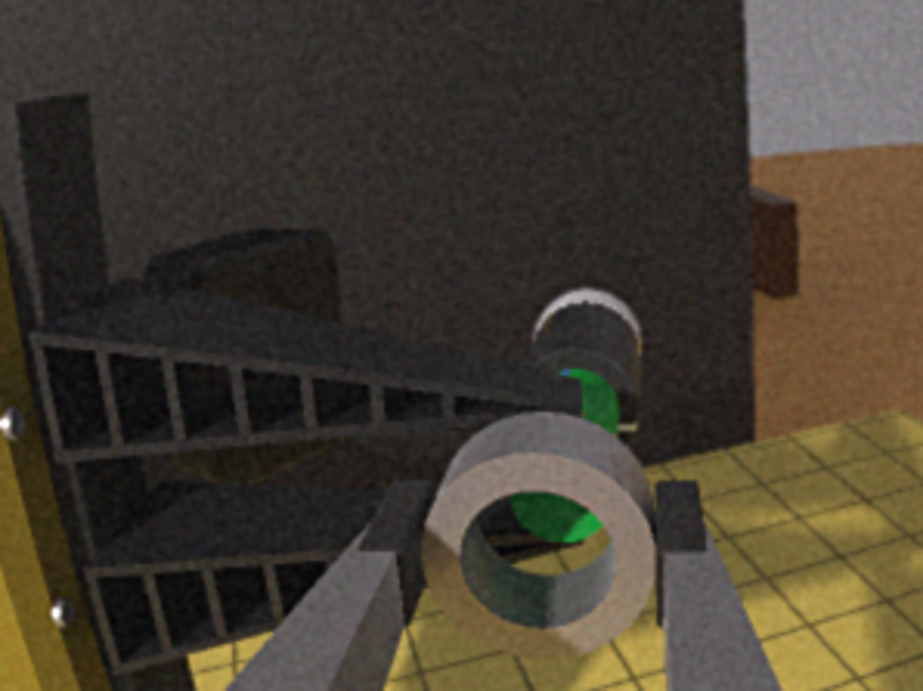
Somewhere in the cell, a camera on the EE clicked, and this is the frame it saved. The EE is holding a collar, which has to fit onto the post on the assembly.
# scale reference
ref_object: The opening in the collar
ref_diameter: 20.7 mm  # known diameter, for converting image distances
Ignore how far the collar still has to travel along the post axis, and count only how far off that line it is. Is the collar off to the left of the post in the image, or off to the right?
It's off to the left.
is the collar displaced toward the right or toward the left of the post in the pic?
toward the left
